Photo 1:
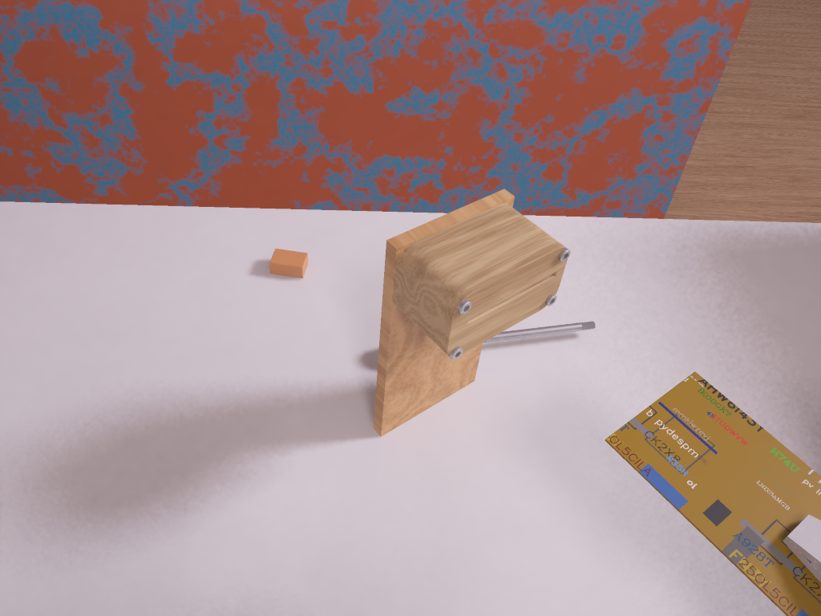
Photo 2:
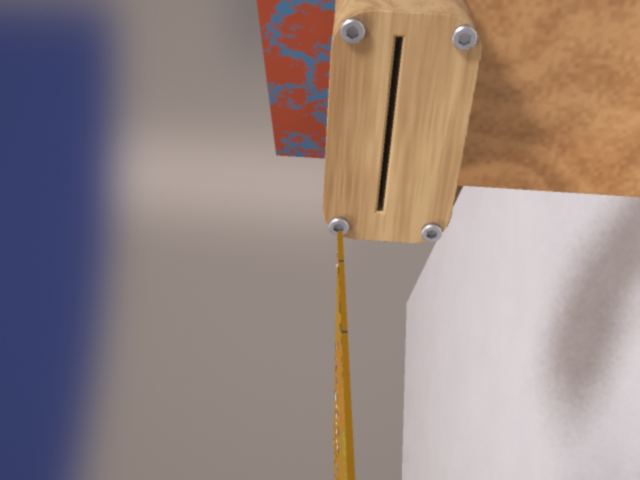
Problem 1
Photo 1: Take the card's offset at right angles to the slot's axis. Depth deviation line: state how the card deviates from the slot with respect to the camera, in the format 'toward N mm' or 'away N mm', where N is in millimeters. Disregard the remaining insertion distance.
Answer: toward 13.5 mm
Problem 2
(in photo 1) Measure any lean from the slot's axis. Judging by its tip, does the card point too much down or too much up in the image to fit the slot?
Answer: up
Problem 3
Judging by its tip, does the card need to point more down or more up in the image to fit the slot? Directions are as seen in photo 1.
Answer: down
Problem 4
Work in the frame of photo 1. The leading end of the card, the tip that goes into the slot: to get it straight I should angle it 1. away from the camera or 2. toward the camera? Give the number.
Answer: 1
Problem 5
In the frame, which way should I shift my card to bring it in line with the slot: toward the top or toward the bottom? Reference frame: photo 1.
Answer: bottom
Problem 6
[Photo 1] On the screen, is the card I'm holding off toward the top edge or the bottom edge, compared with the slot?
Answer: top
